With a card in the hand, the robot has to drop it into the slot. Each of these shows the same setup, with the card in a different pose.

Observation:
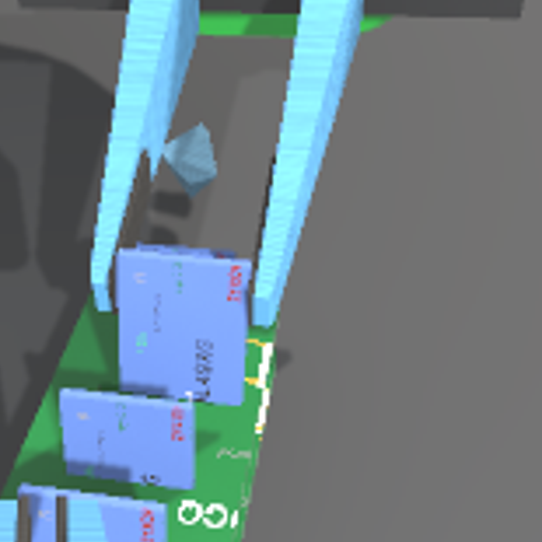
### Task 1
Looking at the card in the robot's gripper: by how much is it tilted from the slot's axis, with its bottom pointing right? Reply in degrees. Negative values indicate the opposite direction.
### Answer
-1.2

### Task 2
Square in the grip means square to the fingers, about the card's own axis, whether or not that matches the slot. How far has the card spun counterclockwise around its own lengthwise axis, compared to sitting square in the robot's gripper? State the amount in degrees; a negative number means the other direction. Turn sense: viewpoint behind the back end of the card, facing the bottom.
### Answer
0.0

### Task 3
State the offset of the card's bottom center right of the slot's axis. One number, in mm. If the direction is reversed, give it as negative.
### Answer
5

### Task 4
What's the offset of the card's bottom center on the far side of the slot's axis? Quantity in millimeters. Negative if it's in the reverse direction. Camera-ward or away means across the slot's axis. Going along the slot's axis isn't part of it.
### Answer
-7
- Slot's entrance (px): [156, 393]

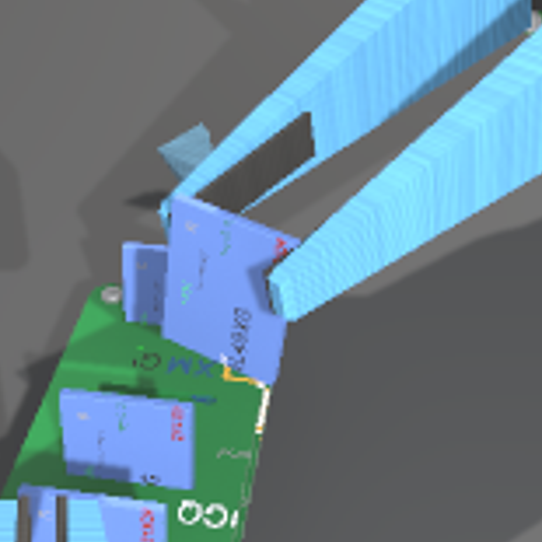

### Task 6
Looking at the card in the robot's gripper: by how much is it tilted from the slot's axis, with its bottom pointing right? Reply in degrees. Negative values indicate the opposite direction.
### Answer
-4.4

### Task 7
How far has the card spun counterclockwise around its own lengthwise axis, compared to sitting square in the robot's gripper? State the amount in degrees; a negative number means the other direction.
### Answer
17.7

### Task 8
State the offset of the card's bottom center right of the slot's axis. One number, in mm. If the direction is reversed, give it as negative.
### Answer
12

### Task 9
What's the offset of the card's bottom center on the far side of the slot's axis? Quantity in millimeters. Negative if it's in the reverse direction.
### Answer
-7
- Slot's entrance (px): [156, 393]

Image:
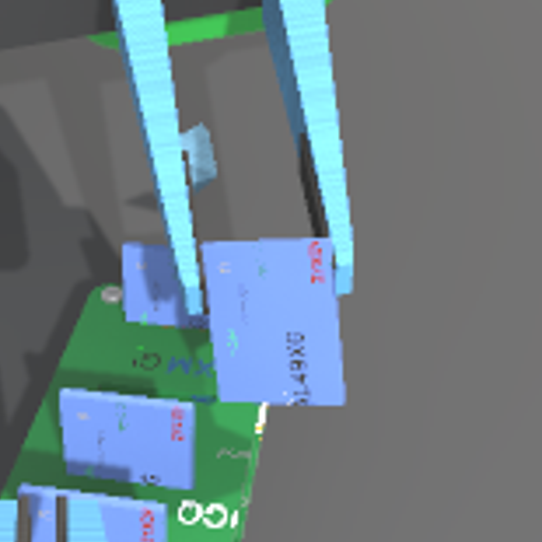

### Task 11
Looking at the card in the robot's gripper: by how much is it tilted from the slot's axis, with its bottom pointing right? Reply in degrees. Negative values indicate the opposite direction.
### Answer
7.7

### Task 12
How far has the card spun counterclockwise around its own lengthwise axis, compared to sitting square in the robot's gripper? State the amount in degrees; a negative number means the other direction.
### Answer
-23.3

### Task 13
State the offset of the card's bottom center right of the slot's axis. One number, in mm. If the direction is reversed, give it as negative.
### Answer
25

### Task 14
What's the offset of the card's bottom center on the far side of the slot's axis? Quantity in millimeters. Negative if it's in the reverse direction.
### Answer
-10
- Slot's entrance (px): [156, 393]
